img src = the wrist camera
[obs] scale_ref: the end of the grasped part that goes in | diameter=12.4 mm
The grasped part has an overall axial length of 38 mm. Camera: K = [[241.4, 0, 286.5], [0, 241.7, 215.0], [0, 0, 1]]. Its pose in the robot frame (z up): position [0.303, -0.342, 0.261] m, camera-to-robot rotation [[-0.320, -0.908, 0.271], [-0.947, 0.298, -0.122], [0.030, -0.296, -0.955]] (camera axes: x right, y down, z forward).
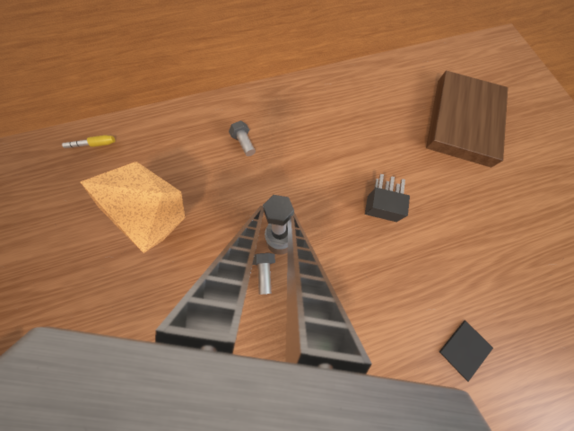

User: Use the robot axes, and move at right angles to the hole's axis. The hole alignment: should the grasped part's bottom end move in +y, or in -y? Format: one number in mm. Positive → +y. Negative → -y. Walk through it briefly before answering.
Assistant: Move right ≈ 0.9 mm, along [-0.32, -0.95, 0.00]
Move down in the image ≈ 1.9 mm, along [-0.95, 0.32, 0.00]
y: 0.9 × -0.95 + 1.9 × 0.32 = -0.2 mm
=> -0.2
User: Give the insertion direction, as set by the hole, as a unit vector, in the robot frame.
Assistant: [0.00, 0.00, -1.00]
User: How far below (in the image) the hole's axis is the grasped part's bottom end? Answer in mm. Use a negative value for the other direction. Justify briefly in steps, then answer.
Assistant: Tip at (278, 228), hole at (279, 231)
Gap along the axis ≈ 3.3 mm
Pushed straight in, it lands at (278, 229)
Its miss has a component of 2.0 px up in the image
Scale that way ≈ 1.09 px/mm
Offset = 2.0 / 1.09 = 1.8 mm
=> -1.8
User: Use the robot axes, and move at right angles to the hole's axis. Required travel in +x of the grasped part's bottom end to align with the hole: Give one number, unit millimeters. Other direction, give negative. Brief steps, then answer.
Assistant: Move right ≈ 0.9 mm, along [-0.32, -0.95, 0.00]
Move down in the image ≈ 1.9 mm, along [-0.95, 0.32, 0.00]
x: 0.9 × -0.32 + 1.9 × -0.95 = -2.1 mm
=> -2.1
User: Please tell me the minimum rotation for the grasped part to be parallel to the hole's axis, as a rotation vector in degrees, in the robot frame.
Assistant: [-2, -9, 0]
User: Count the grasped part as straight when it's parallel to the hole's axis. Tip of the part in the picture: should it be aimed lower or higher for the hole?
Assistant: higher
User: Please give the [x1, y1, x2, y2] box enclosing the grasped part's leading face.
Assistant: [271, 221, 285, 234]
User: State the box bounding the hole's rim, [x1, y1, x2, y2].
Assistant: [271, 222, 288, 239]
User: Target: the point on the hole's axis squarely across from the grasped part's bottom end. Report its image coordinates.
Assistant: (280, 230)
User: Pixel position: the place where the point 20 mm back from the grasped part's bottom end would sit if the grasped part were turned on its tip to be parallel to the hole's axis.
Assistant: (278, 222)
